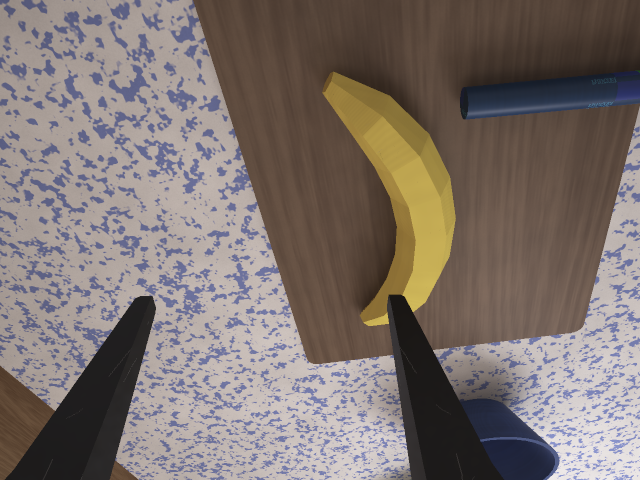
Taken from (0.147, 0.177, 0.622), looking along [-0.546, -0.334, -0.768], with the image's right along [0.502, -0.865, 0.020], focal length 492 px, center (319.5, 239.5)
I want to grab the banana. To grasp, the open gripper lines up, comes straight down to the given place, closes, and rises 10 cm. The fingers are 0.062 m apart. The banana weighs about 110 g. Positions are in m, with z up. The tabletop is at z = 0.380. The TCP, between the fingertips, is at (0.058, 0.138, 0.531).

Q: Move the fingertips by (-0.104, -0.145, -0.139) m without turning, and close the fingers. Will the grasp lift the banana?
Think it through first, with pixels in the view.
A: Open fingertips: (357, 314) and (446, 313)
Their height above the table: 0.013 m
Way in: clear.
The fingers overlap it by 0.009 m from their tips.
They meet a corner or a slope.
That's too steep for friction to hold.
Answer: No

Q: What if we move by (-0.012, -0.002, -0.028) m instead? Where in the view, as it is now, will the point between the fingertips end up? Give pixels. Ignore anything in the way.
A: (266, 263)

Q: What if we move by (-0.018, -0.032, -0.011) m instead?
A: (336, 342)
